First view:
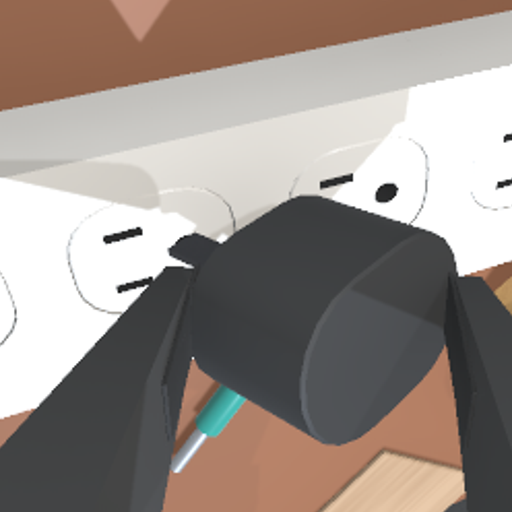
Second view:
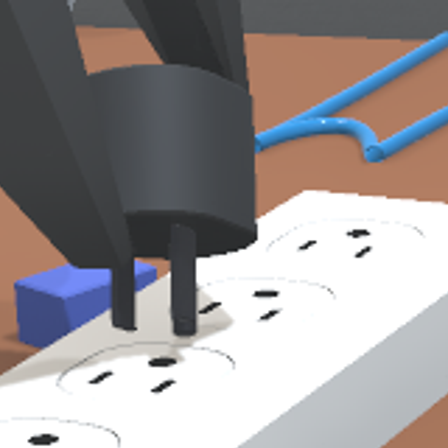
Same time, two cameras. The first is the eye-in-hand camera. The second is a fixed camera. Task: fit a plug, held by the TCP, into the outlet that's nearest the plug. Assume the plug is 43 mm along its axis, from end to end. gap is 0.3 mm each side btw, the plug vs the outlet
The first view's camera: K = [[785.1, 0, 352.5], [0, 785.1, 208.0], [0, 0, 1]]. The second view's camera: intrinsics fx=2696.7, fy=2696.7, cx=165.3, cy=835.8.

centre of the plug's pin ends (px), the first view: [210, 258]
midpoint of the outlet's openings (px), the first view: [156, 253]
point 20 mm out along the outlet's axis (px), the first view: [182, 329]
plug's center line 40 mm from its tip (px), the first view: [375, 331]
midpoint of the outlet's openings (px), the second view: [146, 372]
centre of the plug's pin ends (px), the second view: [168, 329]
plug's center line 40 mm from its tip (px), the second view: [162, 109]
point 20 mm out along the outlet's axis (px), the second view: [139, 263]
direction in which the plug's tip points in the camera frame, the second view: [0.03, 1.00, -0.01]
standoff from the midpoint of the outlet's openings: 5.1 mm
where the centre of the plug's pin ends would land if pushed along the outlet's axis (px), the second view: [170, 357]
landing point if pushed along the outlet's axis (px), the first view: [203, 241]
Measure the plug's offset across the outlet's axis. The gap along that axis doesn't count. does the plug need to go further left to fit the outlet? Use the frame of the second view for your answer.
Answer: yes
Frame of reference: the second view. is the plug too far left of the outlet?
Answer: no
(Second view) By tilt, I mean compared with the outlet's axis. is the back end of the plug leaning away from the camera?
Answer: yes
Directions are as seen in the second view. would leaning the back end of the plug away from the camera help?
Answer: no
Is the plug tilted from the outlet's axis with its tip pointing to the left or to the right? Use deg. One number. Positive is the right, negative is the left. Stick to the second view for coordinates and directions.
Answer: -1.7
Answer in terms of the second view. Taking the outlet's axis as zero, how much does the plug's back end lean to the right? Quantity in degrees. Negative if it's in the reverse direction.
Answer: 1.7
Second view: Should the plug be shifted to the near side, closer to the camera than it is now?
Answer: Yes
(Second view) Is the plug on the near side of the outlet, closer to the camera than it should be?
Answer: No
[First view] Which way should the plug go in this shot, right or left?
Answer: It should go left.
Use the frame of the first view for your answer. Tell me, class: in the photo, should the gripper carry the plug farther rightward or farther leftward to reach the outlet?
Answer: It should carry it farther leftward.
